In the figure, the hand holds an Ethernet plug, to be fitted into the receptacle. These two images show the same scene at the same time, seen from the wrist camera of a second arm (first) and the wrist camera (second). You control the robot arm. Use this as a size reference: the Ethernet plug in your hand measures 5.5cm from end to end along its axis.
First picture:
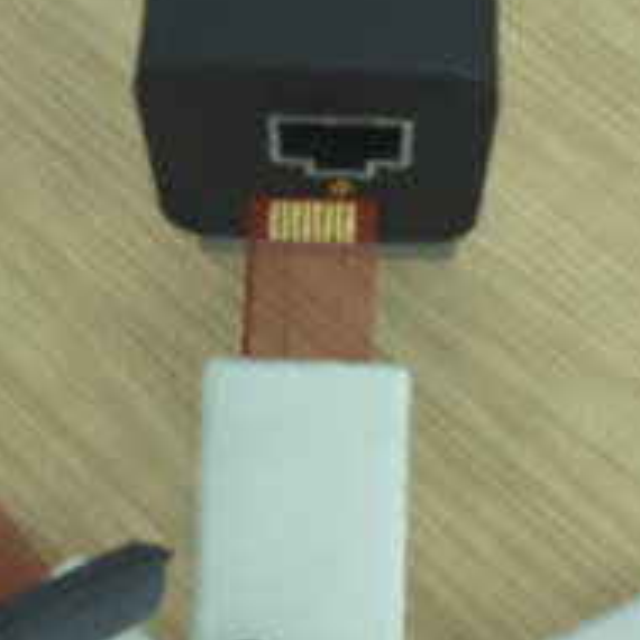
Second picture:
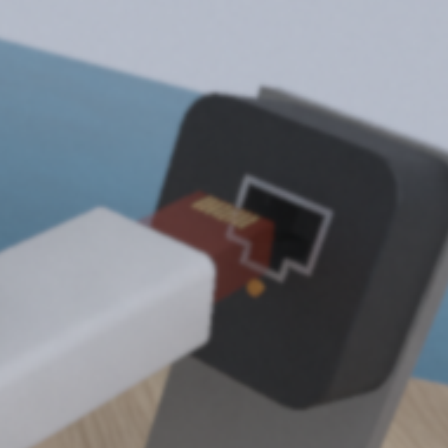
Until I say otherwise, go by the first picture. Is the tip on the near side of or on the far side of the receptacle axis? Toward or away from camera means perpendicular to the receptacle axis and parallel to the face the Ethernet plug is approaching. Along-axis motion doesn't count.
Far side
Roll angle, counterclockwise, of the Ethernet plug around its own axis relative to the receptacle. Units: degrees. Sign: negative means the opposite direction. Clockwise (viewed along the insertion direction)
1
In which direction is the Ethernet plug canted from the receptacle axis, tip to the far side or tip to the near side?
Near side
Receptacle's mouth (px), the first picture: [340, 141]
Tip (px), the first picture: [314, 203]
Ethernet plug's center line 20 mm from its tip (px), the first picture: [306, 420]
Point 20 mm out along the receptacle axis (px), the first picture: [332, 336]
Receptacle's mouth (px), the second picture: [277, 224]
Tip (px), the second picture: [234, 230]
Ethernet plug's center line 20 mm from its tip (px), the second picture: [123, 288]
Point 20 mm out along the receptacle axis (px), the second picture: [184, 226]
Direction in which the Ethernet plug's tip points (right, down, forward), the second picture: [0.69, -0.43, 0.58]
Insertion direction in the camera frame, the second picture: [0.64, -0.15, 0.75]
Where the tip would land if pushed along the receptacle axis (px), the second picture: [259, 229]
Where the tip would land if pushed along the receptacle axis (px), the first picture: [317, 149]
